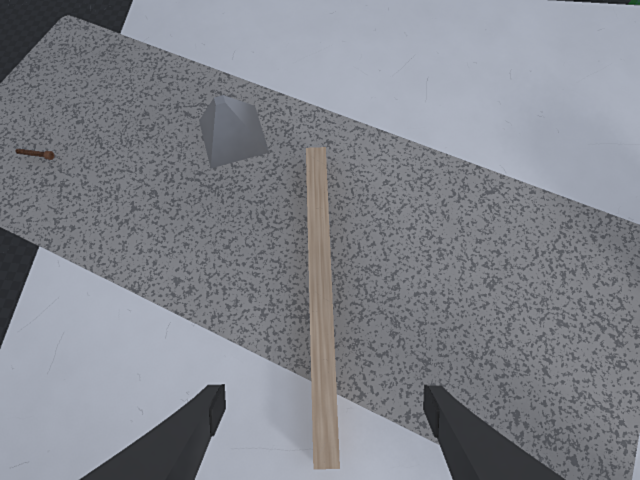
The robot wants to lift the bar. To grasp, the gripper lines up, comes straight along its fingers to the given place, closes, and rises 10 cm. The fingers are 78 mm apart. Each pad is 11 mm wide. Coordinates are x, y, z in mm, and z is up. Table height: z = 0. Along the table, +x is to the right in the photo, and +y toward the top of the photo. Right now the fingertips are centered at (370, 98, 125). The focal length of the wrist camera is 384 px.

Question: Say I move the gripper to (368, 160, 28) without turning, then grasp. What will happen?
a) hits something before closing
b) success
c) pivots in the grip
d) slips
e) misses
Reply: e

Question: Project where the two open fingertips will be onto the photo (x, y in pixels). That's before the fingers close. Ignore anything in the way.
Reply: (266, 293) and (379, 293)

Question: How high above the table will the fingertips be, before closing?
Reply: 28 mm

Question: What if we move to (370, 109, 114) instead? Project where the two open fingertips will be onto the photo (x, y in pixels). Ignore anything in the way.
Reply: (233, 367) and (415, 367)

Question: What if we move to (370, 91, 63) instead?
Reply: (253, 407) and (397, 407)

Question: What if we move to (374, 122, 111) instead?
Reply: (246, 337) and (420, 337)

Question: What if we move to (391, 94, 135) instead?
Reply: (273, 407) and (487, 408)

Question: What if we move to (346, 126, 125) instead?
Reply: (175, 324) and (359, 324)

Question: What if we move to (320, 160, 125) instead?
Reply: (128, 248) and (299, 248)

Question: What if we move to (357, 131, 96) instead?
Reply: (219, 323) and (376, 322)
